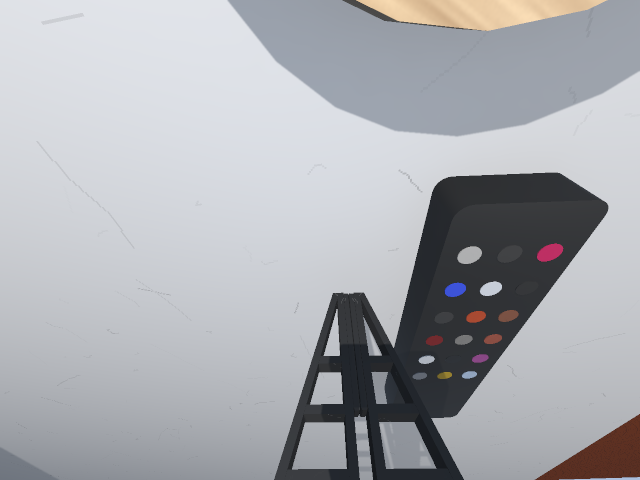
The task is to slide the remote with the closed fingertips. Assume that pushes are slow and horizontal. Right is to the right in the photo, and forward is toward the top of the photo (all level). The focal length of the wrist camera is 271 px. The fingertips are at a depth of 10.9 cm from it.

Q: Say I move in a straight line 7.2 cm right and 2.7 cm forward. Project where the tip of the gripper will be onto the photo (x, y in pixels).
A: (567, 245)

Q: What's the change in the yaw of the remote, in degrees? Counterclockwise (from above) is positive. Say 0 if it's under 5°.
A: -32
